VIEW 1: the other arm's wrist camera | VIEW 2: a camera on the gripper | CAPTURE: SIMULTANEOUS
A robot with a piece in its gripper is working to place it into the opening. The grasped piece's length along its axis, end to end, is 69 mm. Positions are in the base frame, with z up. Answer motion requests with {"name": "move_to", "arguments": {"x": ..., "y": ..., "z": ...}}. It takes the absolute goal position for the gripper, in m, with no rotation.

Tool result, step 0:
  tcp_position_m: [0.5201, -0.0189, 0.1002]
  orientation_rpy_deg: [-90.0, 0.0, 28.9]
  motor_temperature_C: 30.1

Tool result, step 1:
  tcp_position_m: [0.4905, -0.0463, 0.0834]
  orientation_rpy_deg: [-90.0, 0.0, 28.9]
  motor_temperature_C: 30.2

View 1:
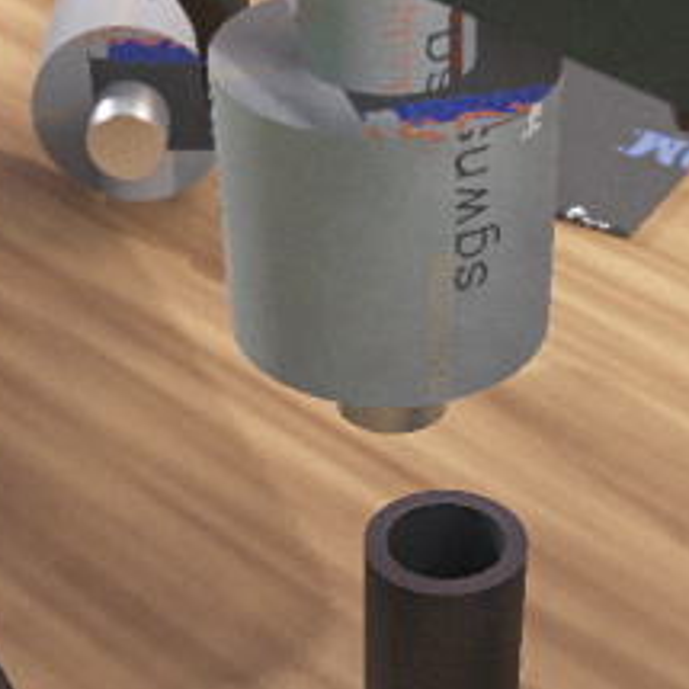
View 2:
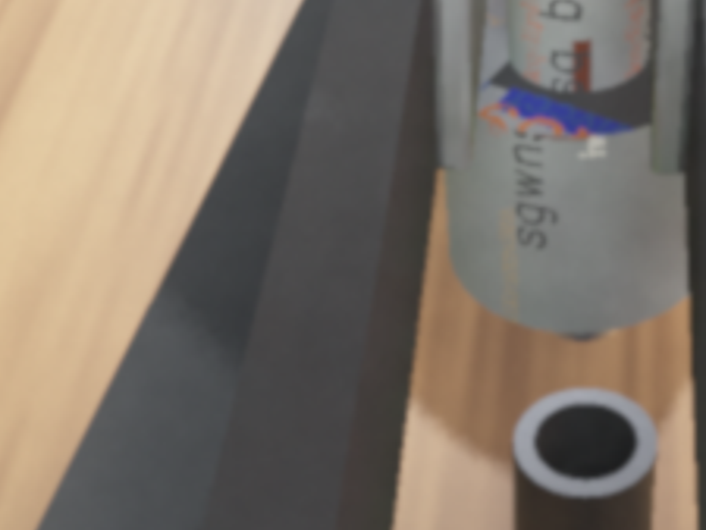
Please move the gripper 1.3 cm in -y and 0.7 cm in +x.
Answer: {"name": "move_to", "arguments": {"x": 0.4975, "y": -0.0593, "z": 0.0834}}
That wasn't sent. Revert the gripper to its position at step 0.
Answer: {"name": "move_to", "arguments": {"x": 0.5201, "y": -0.0189, "z": 0.1002}}
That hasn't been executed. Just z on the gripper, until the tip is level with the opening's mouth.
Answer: {"name": "move_to", "arguments": {"x": 0.4905, "y": -0.0463, "z": 0.0720}}
